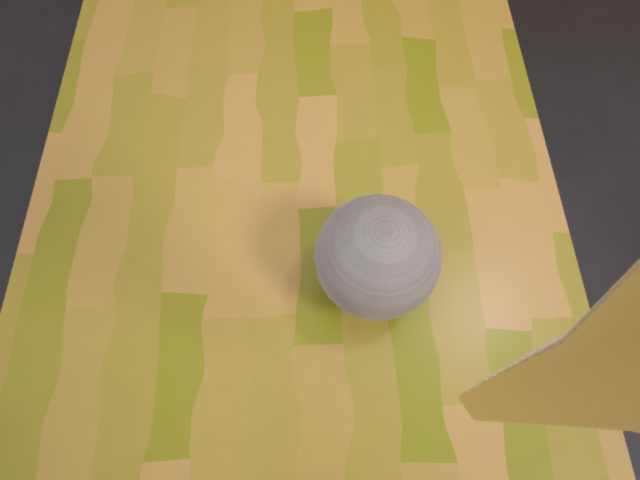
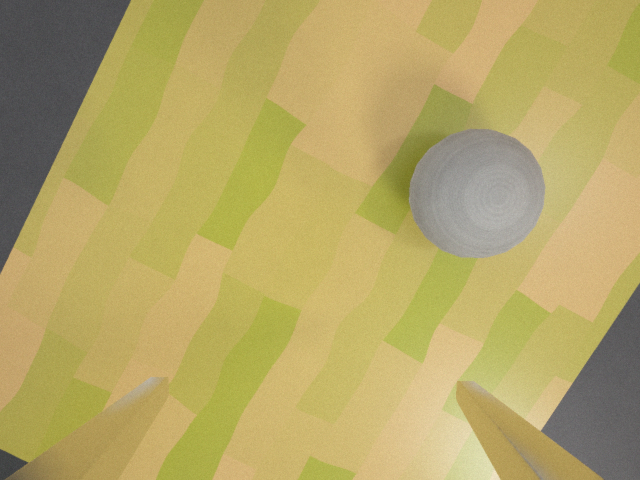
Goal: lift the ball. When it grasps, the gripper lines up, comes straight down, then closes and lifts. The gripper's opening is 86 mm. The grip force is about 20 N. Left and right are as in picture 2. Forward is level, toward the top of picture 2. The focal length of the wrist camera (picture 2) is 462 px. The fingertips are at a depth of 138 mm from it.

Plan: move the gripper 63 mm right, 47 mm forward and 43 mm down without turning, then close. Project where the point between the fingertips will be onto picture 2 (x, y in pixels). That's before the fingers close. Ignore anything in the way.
(479, 218)

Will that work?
Yes.
